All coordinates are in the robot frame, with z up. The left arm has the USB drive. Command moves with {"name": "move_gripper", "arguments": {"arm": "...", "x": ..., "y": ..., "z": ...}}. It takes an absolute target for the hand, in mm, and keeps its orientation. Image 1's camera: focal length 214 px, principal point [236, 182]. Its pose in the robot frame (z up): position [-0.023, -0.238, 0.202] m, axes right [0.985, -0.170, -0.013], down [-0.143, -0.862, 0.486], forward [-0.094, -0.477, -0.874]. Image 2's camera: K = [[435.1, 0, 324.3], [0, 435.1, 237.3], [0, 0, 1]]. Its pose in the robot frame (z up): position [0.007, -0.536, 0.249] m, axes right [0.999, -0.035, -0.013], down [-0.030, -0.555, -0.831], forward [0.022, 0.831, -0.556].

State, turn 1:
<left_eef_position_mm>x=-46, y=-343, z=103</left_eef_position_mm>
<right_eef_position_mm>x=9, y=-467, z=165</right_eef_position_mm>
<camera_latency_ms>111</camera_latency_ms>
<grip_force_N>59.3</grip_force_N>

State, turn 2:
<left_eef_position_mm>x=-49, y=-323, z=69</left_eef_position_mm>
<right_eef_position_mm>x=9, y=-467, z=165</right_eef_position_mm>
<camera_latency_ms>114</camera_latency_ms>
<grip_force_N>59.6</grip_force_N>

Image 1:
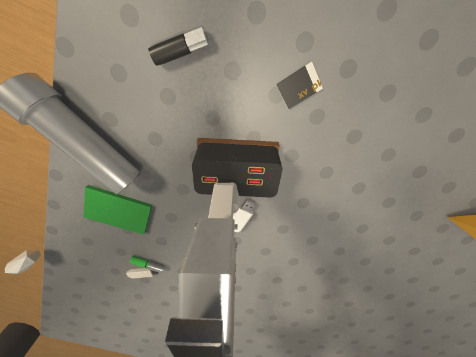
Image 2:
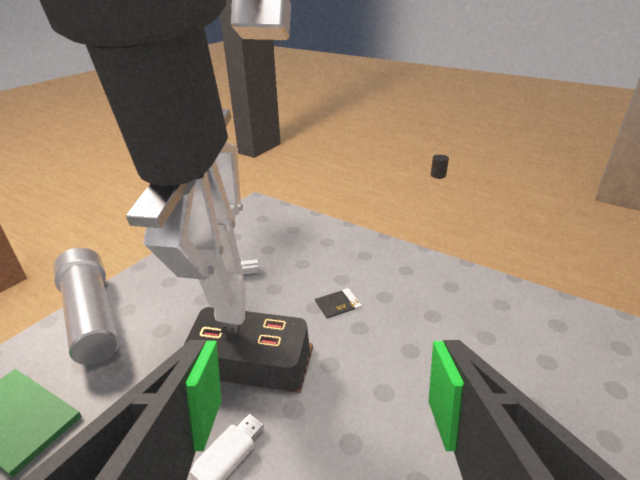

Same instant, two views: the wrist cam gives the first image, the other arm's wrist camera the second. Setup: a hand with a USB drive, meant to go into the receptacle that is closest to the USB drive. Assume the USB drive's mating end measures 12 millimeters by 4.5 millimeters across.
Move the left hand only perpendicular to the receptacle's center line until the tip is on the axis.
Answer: {"name": "move_gripper", "arguments": {"arm": "left", "x": -62, "y": -321, "z": 69}}
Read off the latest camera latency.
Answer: 114 ms
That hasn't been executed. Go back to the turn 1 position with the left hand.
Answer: {"name": "move_gripper", "arguments": {"arm": "left", "x": -46, "y": -343, "z": 103}}
